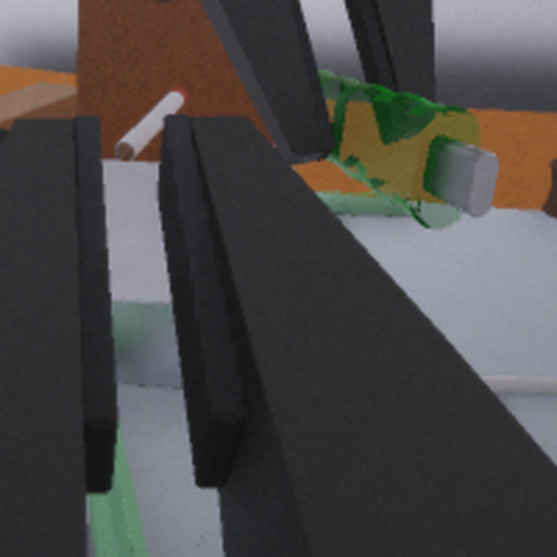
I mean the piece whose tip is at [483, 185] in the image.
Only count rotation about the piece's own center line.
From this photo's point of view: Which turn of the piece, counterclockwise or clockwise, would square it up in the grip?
Counterclockwise

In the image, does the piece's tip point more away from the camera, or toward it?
Toward

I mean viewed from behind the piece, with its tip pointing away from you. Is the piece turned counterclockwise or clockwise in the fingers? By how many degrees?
19° counterclockwise

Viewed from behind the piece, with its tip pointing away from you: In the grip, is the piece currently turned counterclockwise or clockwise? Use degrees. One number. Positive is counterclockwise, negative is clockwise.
19
